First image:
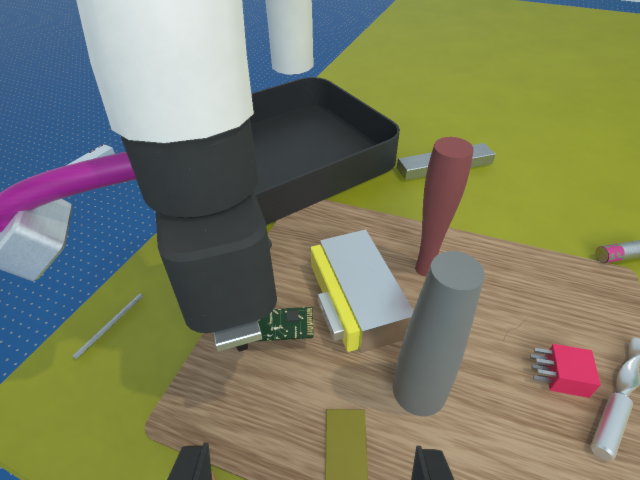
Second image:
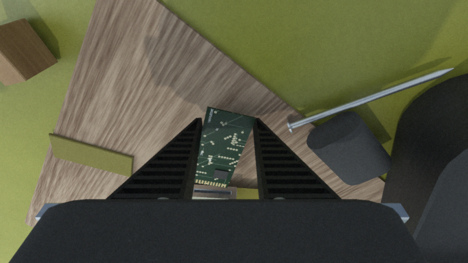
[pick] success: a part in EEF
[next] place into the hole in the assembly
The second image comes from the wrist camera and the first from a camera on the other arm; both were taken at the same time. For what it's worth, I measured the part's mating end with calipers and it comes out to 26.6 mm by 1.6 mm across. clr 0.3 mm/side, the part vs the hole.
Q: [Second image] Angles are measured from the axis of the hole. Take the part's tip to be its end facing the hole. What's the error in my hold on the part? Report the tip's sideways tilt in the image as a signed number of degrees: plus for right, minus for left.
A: -15°
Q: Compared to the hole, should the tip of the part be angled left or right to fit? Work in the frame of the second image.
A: Right.
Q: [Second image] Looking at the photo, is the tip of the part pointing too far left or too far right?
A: It's pointing too far left.
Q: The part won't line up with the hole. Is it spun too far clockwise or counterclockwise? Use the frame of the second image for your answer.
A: It's spun 4° too far counterclockwise.
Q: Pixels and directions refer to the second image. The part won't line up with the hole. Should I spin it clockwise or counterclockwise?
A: Spin it 4° clockwise.
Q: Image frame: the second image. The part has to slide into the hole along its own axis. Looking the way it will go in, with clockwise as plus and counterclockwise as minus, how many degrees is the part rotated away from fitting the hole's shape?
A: -4°
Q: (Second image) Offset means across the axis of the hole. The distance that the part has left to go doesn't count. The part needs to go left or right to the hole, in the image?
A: Right
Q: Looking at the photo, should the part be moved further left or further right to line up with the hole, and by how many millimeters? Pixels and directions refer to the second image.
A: Further right, 2.0 mm
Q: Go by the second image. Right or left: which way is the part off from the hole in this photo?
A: It's off to the left.
